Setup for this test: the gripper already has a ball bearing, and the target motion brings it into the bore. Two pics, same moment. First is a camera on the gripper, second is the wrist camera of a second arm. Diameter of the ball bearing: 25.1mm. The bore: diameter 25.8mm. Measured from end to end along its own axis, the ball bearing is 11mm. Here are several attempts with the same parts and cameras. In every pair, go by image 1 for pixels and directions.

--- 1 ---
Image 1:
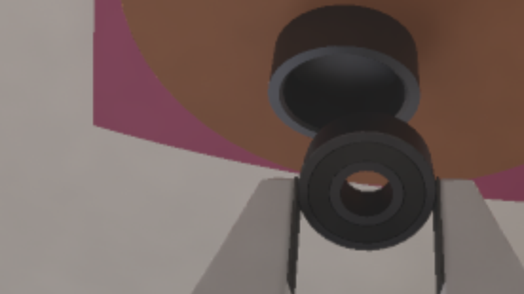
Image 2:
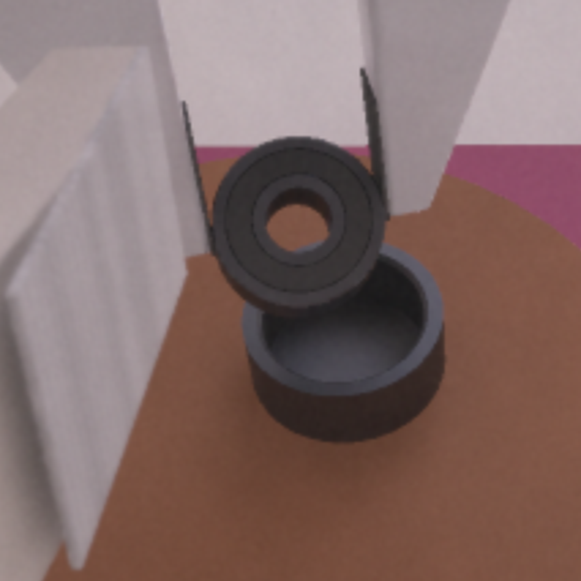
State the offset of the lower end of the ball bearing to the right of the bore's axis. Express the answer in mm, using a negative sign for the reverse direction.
5.2
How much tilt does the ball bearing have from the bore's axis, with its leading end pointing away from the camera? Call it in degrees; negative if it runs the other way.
31
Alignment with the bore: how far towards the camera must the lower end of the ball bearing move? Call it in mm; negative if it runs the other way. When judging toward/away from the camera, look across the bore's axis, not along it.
3.0
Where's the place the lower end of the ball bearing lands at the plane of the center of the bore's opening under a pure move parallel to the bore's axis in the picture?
x=368, y=108

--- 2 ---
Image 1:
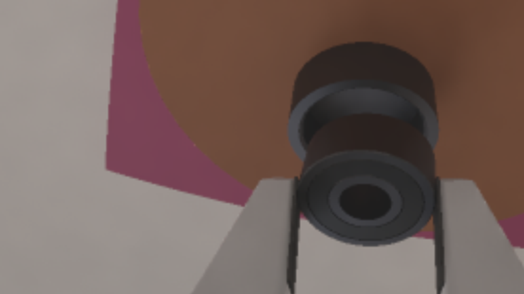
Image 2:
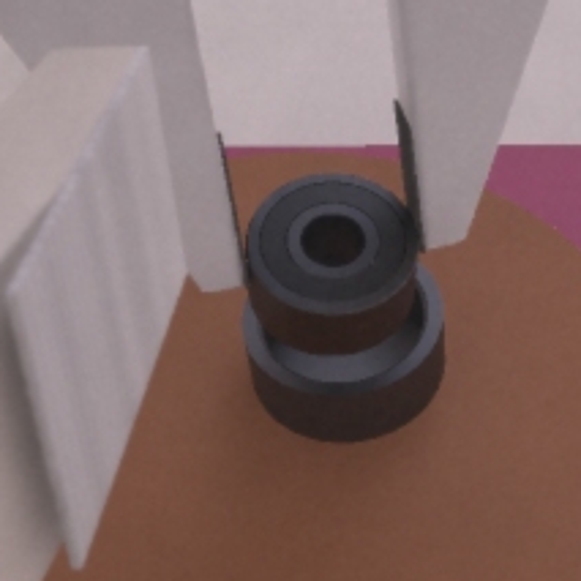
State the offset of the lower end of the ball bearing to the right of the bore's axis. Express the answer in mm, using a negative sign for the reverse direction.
1.5
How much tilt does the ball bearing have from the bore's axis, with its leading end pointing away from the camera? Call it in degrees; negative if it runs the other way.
7
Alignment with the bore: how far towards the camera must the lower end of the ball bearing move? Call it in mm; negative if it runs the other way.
-3.9
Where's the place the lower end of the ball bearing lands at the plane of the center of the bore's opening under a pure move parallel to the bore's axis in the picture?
x=370, y=122

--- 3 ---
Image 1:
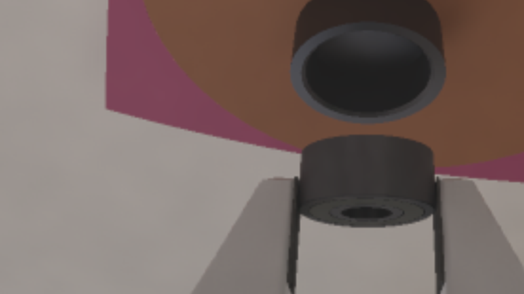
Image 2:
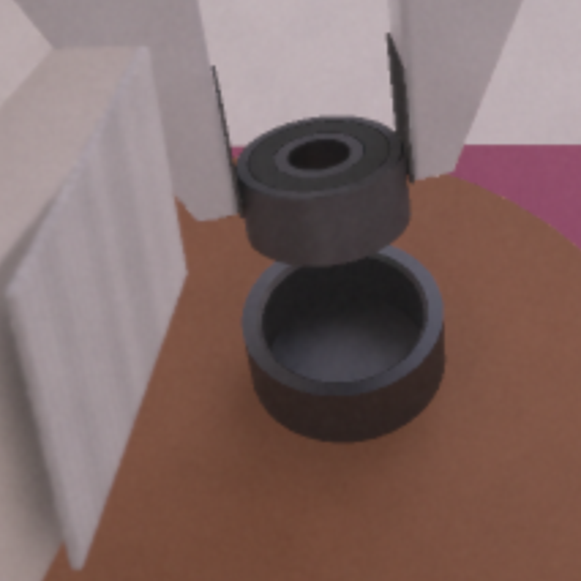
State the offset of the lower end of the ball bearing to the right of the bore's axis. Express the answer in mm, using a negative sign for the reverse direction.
0.0
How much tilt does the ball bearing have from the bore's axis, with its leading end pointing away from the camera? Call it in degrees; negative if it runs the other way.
-16
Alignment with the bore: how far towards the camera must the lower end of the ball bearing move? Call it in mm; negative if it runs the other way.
3.7
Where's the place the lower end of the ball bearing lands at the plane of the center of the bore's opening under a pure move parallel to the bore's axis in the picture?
x=367, y=88

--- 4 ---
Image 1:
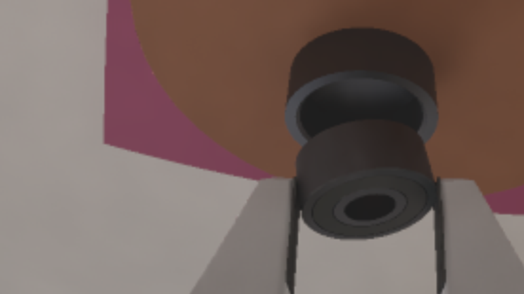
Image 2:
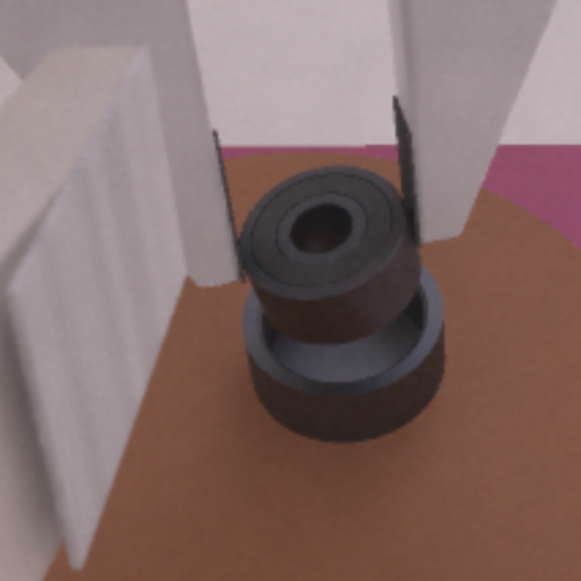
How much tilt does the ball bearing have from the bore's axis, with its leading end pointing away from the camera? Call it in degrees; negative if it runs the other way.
0
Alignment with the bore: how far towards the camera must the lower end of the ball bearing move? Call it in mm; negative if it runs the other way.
-3.1
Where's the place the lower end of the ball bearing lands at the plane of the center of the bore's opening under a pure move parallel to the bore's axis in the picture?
x=361, y=112

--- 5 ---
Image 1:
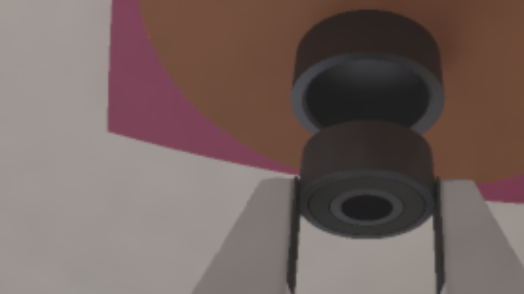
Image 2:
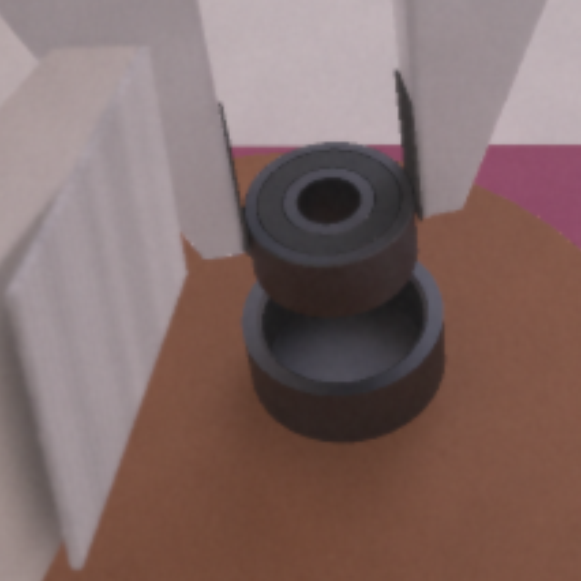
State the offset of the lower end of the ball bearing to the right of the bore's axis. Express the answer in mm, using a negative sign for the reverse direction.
0.0
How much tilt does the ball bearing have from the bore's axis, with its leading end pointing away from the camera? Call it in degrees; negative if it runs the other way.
0
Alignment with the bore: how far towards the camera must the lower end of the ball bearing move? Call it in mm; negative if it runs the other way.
0.0
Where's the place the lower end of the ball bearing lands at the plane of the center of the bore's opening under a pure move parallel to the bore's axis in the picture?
x=367, y=104

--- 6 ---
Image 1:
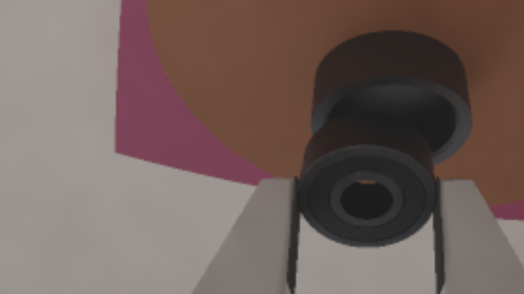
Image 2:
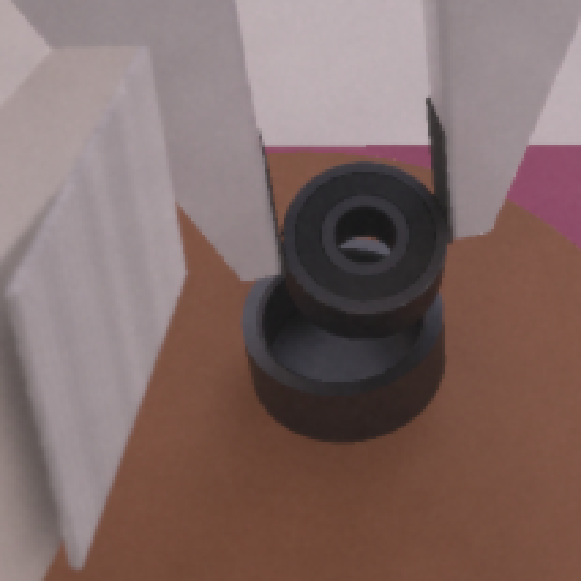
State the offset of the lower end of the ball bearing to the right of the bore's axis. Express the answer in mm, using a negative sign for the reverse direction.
-4.7
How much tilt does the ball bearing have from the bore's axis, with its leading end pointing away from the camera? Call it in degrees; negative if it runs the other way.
18
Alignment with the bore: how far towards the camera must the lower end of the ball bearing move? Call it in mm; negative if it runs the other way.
3.4
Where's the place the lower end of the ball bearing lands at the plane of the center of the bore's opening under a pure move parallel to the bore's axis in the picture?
x=368, y=140
